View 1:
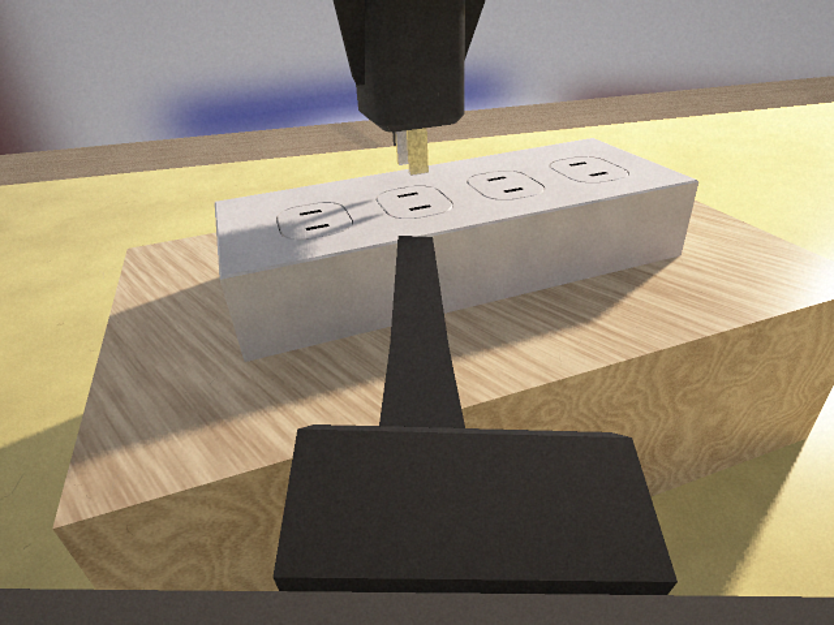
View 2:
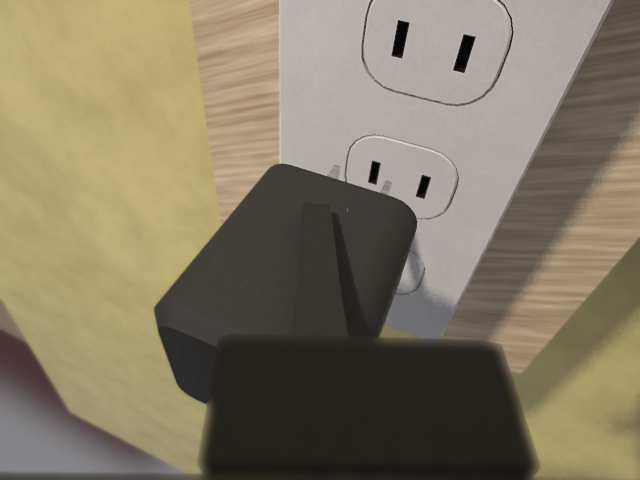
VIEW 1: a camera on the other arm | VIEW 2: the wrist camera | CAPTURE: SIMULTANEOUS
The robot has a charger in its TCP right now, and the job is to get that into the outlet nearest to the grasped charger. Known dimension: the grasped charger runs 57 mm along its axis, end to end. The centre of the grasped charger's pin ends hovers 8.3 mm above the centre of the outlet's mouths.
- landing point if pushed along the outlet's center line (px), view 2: (371, 163)
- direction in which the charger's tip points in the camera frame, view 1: [0.05, 0.85, 0.53]
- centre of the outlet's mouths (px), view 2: (398, 179)
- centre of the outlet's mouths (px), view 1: (413, 201)
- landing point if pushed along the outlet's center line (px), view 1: (414, 192)
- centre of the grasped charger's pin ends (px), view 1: (412, 168)
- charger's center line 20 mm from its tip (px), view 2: (331, 237)

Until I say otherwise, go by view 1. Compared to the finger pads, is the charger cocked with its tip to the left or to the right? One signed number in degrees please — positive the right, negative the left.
-0.9

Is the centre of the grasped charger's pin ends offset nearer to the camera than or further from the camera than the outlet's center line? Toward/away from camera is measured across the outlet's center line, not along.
further

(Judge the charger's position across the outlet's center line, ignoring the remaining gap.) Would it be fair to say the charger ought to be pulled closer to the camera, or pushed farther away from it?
pulled
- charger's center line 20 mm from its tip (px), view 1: (409, 106)
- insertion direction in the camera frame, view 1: [0.06, 0.83, 0.55]

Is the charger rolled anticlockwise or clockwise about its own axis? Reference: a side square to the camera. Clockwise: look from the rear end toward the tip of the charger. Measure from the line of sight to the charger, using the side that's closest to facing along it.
anticlockwise
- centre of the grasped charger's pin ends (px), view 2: (361, 182)
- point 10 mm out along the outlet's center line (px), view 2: (387, 204)

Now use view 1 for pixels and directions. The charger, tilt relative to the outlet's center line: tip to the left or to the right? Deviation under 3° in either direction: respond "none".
none

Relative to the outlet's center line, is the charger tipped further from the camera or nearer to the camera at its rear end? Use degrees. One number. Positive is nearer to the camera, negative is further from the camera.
-1.3

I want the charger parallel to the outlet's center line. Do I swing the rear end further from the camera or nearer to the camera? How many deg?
1.3° nearer
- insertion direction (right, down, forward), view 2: [0.36, -0.67, 0.65]
